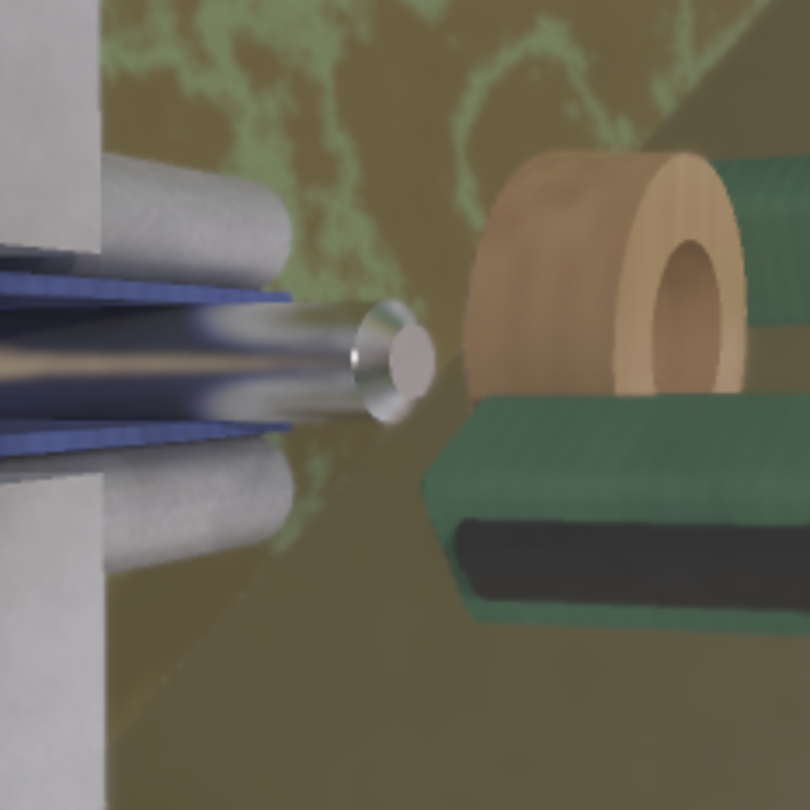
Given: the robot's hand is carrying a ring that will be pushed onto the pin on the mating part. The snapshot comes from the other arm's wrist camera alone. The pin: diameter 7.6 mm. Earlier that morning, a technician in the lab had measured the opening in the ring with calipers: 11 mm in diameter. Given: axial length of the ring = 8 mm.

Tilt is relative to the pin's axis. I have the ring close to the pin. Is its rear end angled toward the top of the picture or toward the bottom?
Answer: Bottom
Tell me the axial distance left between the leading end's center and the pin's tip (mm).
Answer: 11 mm
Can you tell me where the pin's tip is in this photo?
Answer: (413, 361)
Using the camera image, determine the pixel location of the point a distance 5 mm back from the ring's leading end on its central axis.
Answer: (633, 334)
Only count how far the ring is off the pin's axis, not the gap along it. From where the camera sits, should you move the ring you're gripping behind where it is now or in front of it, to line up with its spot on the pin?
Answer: Behind
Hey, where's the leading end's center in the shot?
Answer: (552, 330)
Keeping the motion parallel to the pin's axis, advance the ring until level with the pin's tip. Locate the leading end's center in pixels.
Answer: (384, 332)
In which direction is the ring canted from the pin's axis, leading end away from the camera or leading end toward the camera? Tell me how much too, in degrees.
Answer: Toward, 3°
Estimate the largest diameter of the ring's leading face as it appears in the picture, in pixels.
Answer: 357 px
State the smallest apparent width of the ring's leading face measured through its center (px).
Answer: 161 px
